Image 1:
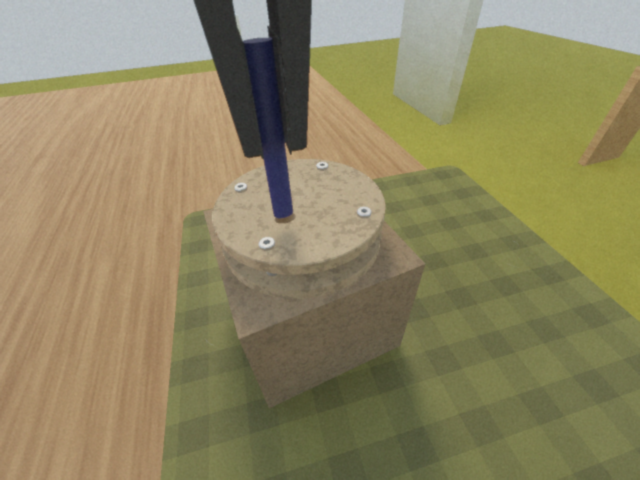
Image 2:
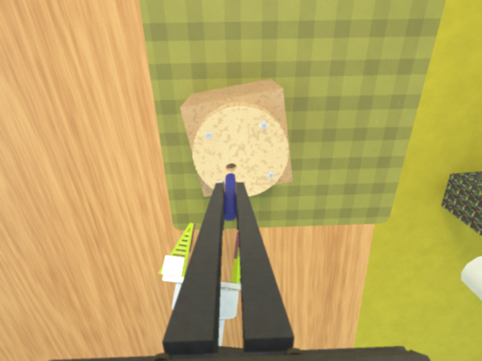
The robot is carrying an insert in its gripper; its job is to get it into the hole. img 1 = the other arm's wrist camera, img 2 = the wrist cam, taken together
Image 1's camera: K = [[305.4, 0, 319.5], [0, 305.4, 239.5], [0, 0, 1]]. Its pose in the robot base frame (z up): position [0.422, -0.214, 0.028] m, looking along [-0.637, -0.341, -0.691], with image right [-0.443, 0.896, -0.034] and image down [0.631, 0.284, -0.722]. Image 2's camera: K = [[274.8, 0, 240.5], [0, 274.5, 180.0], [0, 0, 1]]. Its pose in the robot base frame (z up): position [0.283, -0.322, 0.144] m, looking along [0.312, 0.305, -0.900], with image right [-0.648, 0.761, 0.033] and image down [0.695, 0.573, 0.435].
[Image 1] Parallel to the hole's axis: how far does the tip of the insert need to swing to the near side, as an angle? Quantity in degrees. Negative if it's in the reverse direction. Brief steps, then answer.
If it were straight, the insert would be seen about 52° from end-on
It's seen about 52° from end-on
Its rear end leans 52 - 52 = 0°
Final answer: 0

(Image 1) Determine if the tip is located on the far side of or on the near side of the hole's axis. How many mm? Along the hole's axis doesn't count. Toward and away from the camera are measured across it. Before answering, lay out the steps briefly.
Image 1: tip at (283, 213), hole at (285, 217)
Image 2: tip at (230, 176), hole at (231, 167)
Let g be the gap along the axis, d the offset away from image 1's camera, and s the offset to the right in image 1
s ≈ -0.4 mm
In image 1 it looks 1.8 mm out along the axis: 0.78 g + 0.63 d = 1.8
In image 2 it looks 6.8 mm out along the axis: 0.39 g - 0.92 d + 0.05 s = 6.8
Solving: g = 6.2 mm, d = -4.8 mm
Final answer: 4.8 mm to the near side
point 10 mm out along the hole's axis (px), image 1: (282, 197)
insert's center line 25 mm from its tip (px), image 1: (273, 150)
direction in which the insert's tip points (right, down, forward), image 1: [0.04, 0.72, 0.69]
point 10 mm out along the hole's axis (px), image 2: (231, 172)
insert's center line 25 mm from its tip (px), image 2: (230, 192)
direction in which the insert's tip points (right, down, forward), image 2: [-0.03, -0.44, 0.90]
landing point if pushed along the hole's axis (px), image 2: (230, 172)
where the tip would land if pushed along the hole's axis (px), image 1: (285, 225)
